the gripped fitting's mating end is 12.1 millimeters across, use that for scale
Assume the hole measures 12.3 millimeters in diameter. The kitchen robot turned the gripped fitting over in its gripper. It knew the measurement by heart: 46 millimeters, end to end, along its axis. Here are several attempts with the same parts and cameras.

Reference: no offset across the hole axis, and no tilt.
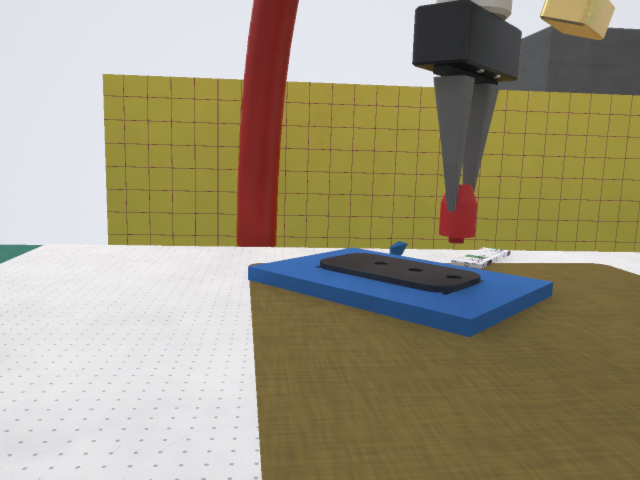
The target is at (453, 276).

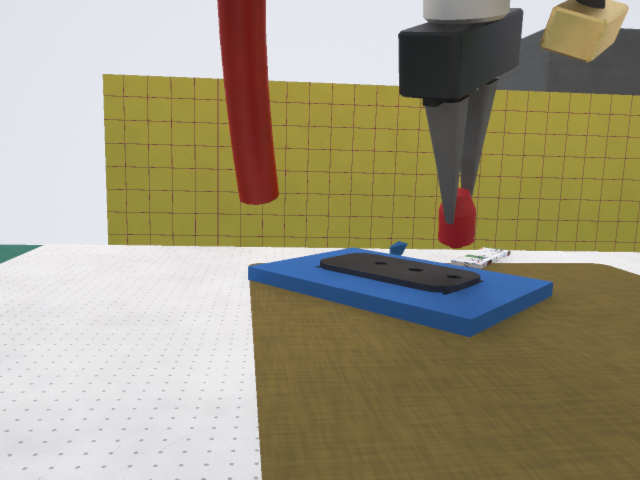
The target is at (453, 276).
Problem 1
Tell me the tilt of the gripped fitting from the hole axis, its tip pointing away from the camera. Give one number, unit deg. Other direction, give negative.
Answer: 19.4

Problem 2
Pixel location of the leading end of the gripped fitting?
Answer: (455, 245)

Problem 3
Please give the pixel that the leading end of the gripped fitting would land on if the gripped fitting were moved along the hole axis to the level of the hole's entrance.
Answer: (453, 276)

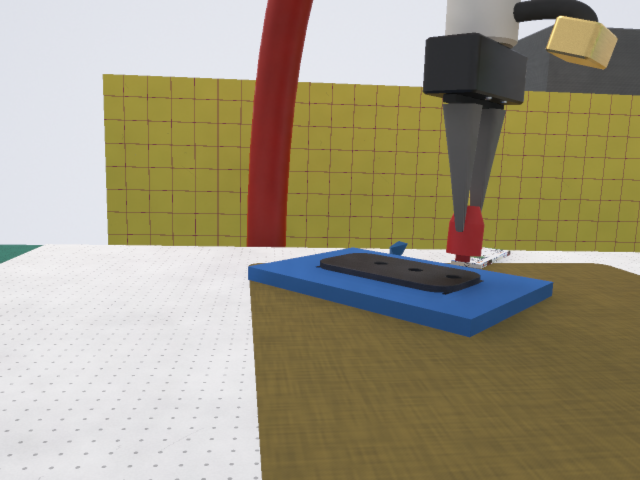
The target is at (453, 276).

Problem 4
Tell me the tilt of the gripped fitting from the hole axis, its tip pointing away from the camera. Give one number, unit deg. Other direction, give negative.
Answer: -5.8

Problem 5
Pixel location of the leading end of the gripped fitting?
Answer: (462, 261)

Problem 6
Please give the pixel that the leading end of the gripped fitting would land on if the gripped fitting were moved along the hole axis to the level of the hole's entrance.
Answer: (461, 273)

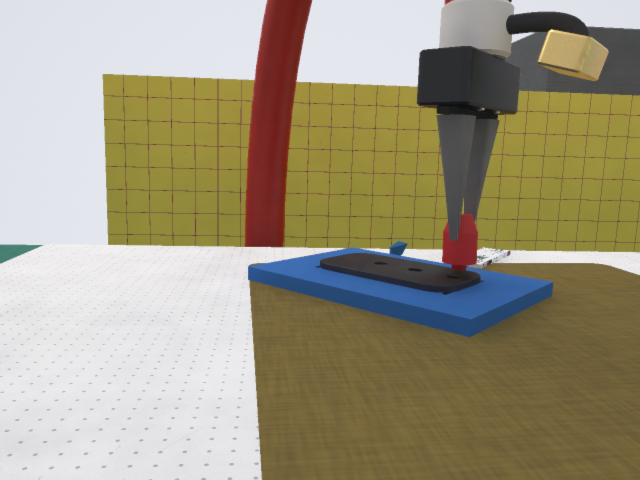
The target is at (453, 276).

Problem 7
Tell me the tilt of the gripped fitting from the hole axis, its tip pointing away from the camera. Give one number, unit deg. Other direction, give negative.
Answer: -1.4

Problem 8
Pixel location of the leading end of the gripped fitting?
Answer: (458, 269)

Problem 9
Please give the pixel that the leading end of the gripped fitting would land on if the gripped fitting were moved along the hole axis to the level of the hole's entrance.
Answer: (458, 272)

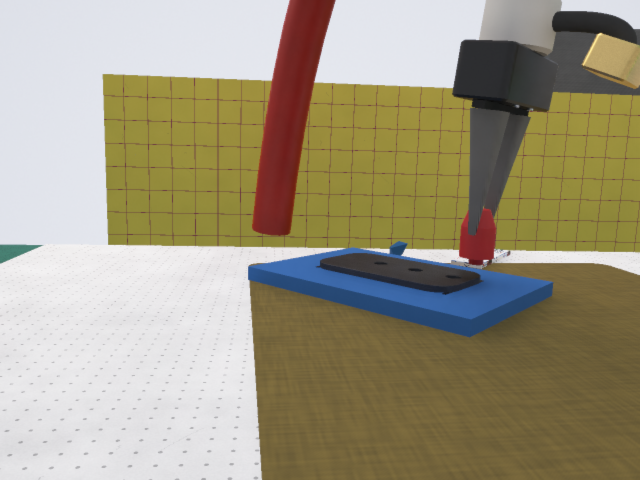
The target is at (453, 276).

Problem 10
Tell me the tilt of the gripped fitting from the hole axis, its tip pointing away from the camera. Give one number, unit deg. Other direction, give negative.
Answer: 0.0

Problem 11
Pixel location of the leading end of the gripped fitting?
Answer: (475, 263)

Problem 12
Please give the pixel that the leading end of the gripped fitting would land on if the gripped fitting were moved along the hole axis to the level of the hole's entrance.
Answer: (474, 272)

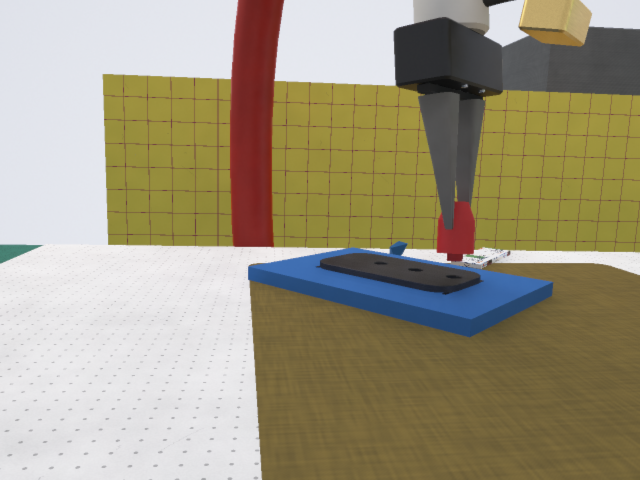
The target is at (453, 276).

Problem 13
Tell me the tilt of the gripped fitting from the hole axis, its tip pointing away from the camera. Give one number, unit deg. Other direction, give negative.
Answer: -8.8

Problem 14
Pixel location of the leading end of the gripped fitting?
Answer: (454, 261)

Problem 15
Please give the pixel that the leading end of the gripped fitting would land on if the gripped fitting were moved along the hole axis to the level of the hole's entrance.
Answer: (453, 280)

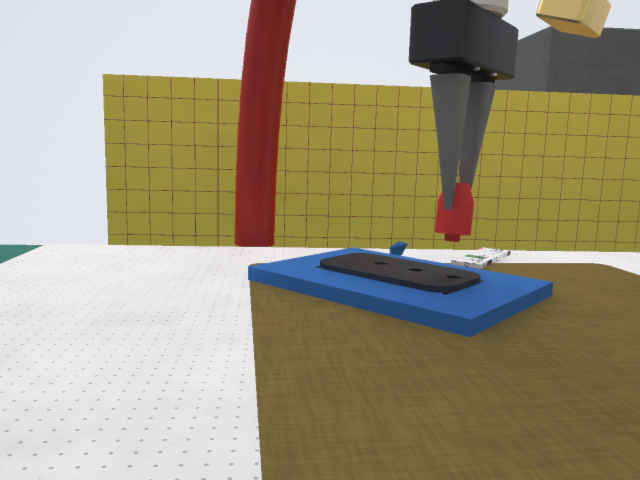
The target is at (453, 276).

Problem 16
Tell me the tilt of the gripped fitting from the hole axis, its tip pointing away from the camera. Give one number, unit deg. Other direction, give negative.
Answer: -4.7

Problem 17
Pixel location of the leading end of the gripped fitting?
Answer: (451, 240)

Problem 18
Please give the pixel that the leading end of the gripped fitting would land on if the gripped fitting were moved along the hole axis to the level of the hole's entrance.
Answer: (449, 277)

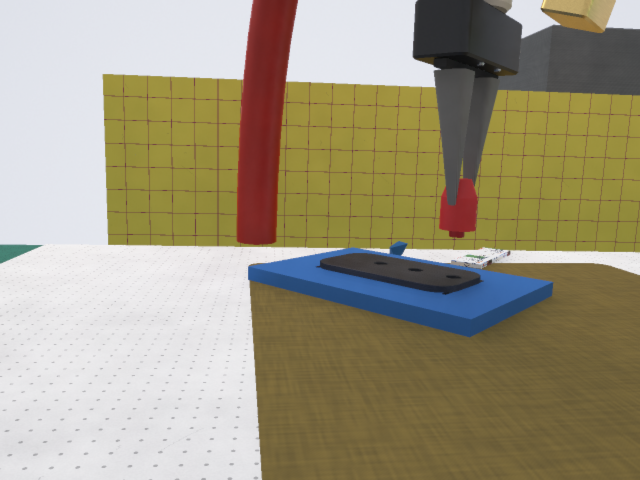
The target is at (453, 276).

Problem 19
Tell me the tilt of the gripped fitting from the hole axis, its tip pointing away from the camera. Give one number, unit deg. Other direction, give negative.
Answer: 0.0

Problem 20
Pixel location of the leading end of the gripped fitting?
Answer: (456, 236)

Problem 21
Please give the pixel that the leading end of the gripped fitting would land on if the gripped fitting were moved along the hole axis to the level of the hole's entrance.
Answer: (453, 276)
